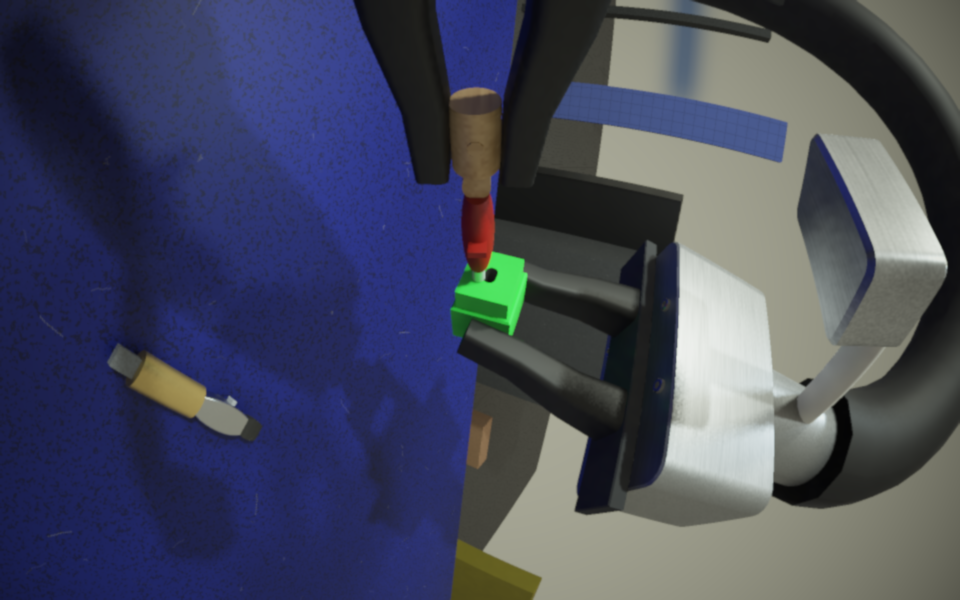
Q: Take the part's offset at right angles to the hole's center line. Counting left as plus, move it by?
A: -4 mm
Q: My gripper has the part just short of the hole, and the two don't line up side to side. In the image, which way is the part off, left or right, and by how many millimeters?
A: Left, 4 mm
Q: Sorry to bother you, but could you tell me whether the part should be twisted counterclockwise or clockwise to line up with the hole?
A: Clockwise
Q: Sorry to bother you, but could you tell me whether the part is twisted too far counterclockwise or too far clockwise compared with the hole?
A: Counterclockwise
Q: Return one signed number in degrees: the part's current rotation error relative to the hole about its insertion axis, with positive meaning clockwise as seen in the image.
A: -17
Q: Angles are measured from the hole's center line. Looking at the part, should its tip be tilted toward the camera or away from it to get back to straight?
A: away
